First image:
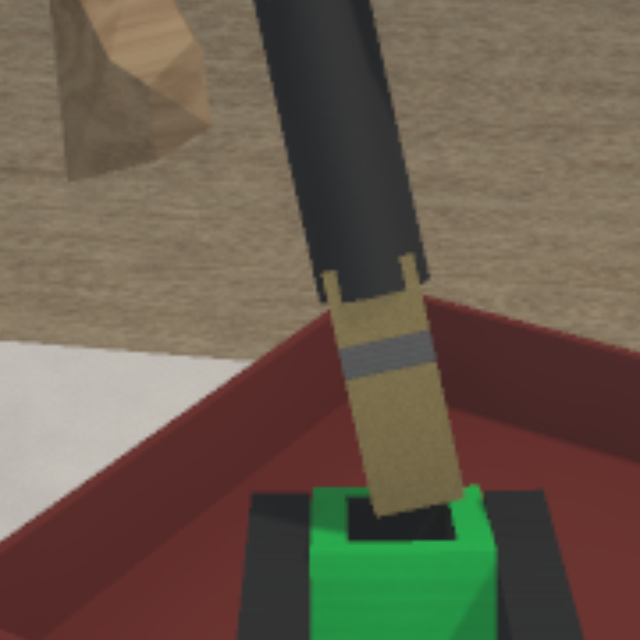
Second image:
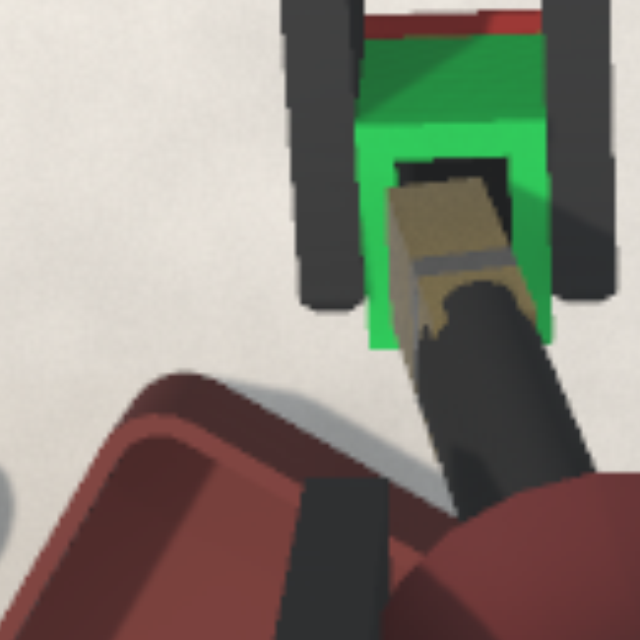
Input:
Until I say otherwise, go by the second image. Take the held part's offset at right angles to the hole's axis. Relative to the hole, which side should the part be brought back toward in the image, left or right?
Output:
Right
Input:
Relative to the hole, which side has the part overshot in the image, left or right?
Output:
Left
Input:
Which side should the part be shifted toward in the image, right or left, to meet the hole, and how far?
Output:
Right, 2 mm
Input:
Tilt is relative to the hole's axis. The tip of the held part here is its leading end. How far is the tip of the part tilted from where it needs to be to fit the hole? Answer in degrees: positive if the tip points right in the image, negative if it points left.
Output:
-12.2°
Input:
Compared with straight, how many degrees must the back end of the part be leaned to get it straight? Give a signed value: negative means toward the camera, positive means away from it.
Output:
-4.1°
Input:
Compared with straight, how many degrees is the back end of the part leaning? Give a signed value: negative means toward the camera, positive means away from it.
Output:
+4.1°
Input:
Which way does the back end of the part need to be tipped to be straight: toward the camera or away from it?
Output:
The back end needs to be tipped toward the camera.
